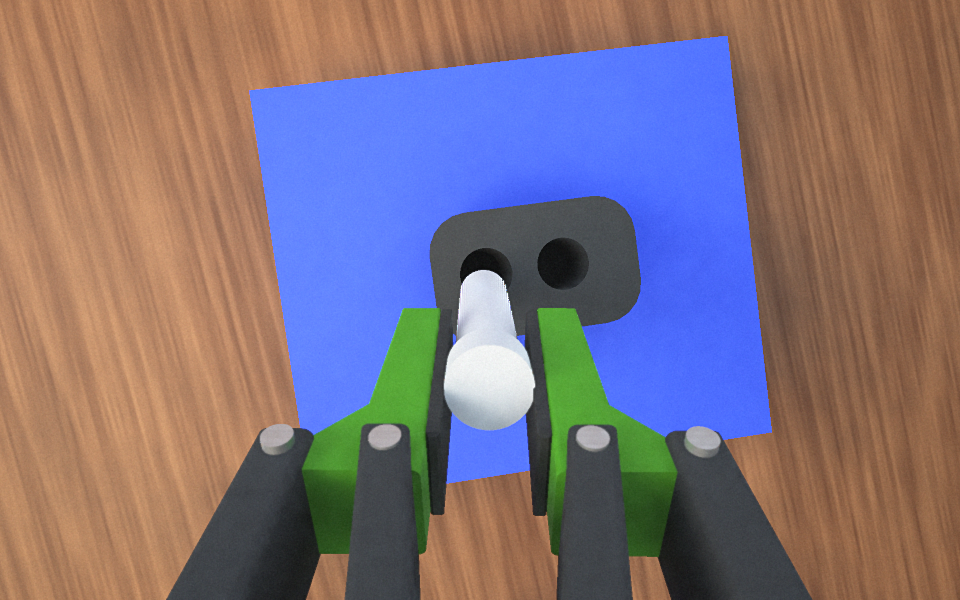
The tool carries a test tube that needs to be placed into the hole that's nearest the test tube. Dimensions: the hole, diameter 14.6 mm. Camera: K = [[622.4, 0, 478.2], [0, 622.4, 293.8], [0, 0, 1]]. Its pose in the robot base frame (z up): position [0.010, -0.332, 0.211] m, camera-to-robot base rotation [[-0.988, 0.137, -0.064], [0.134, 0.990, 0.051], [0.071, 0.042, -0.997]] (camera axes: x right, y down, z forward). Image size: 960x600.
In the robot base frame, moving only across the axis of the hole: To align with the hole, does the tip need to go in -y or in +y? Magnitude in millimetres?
4.4 mm -y
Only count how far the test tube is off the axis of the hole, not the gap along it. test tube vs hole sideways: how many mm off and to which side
1.3 mm, left
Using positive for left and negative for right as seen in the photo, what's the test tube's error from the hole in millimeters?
+1.3 mm
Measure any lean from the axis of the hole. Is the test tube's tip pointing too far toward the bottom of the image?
No
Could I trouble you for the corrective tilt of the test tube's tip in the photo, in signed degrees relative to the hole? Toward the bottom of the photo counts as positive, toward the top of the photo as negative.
+11°
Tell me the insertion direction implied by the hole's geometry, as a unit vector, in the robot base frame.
[0.00, 0.00, -1.00]
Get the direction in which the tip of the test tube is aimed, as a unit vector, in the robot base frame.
[-0.09, -0.19, -0.98]
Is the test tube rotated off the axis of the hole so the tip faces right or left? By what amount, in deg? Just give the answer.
4° right
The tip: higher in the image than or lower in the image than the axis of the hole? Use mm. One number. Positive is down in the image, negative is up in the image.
4.6
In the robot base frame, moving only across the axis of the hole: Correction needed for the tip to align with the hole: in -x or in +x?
-x
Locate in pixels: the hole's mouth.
(486, 274)
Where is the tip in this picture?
(483, 291)
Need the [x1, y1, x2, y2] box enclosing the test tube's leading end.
[462, 271, 504, 311]
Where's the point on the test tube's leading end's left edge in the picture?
(462, 291)
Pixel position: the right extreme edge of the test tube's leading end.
(504, 292)
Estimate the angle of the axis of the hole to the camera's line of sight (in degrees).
5
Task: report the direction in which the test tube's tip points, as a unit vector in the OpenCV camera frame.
[-0.01, -0.24, 0.97]
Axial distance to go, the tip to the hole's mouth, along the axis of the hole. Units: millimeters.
Can't tell exactly when looking along the axis: probably 0 to 16 mm. A side view would settle it.
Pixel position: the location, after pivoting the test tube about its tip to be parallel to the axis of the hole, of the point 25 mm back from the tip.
(492, 296)
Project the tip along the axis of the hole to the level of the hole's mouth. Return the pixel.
(481, 290)
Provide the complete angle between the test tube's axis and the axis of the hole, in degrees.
12
